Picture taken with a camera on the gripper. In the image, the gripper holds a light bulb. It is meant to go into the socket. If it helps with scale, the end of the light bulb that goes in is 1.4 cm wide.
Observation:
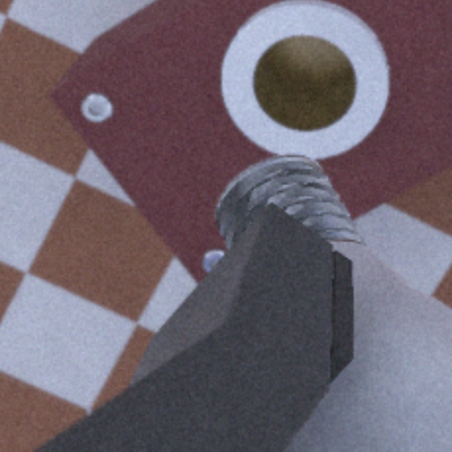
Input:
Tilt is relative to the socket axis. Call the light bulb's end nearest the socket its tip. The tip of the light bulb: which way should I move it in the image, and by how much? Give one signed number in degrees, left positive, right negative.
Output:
-32°

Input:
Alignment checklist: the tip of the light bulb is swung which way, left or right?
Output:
left

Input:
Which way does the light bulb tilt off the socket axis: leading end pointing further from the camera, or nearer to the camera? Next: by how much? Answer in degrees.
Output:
15° nearer

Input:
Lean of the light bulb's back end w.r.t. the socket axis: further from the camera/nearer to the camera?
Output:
Further

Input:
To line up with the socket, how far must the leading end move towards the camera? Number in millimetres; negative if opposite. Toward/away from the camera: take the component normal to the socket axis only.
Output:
1
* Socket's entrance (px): (304, 83)
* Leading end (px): (269, 195)
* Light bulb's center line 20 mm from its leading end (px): (340, 334)
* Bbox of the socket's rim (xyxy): [252, 35, 356, 131]
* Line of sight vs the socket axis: 24°
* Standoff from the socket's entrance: 32 mm
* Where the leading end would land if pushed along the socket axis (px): (296, 86)
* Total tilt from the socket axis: 35°
